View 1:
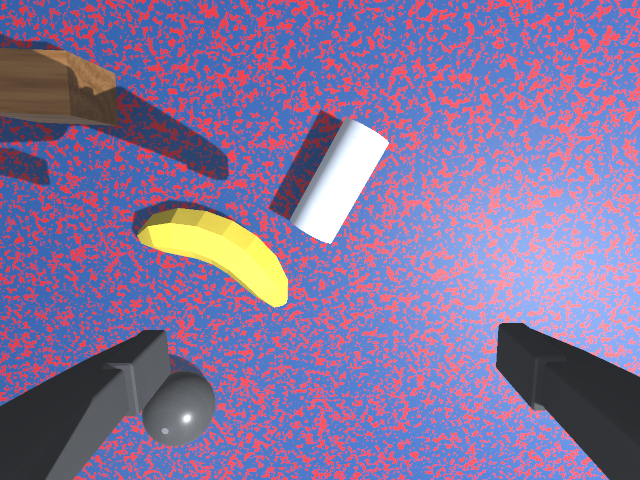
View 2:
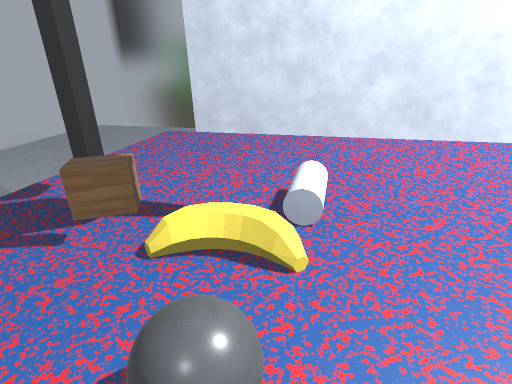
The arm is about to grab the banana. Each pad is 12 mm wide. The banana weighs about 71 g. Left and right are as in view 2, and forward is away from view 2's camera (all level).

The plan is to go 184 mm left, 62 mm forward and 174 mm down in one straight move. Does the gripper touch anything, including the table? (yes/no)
yes
